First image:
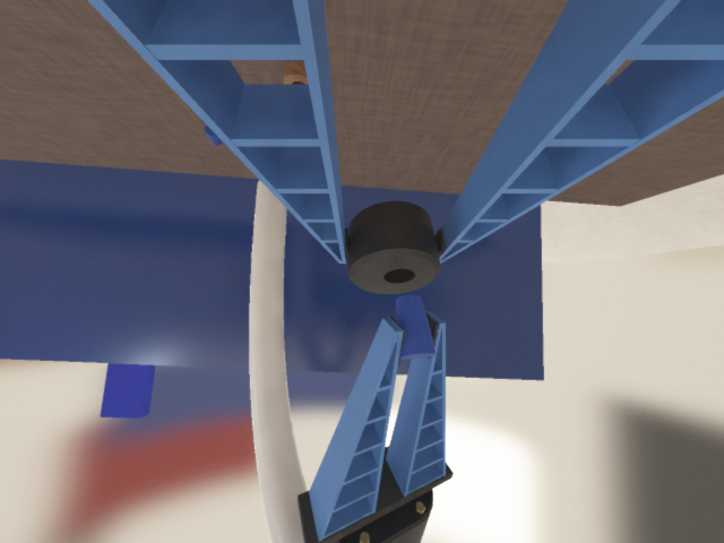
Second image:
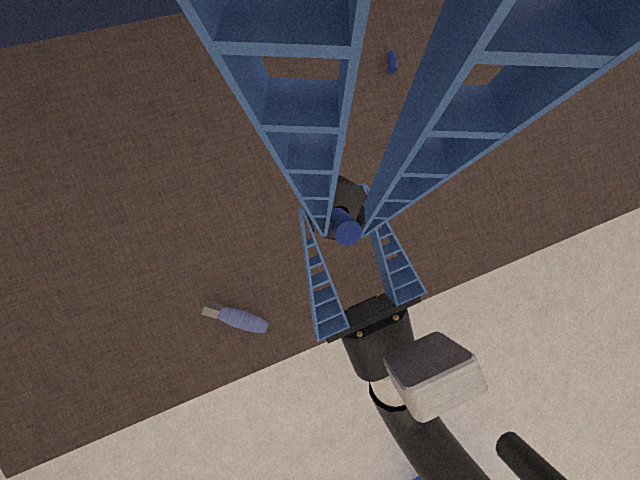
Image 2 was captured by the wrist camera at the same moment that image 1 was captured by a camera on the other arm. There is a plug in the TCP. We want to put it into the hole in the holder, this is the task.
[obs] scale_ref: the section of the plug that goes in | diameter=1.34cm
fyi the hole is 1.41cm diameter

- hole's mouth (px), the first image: [399, 276]
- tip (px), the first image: [408, 299]
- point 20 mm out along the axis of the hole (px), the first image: [404, 320]
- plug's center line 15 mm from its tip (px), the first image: [414, 333]
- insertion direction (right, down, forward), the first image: [-0.01, -0.87, 0.49]
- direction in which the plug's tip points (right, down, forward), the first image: [-0.07, -0.88, 0.47]
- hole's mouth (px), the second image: [339, 215]
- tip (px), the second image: [336, 216]
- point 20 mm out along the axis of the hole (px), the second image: [350, 228]
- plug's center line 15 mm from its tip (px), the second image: [343, 226]
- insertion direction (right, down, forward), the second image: [-0.23, -0.45, 0.86]
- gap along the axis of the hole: 9.0 mm
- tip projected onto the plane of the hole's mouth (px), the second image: [332, 211]
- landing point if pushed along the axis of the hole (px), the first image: [405, 281]
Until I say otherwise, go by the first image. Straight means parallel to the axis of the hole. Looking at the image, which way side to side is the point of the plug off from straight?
Left
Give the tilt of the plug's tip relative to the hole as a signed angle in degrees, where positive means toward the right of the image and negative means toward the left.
-3°
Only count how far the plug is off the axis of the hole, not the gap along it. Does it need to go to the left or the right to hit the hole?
left
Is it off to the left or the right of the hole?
right
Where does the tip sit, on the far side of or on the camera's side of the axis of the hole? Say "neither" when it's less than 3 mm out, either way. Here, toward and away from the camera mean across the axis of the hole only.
far side
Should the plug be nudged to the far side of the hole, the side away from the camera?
No
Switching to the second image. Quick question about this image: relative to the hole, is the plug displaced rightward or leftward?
It's displaced leftward.
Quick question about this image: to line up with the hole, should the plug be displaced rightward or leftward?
It should be displaced rightward.
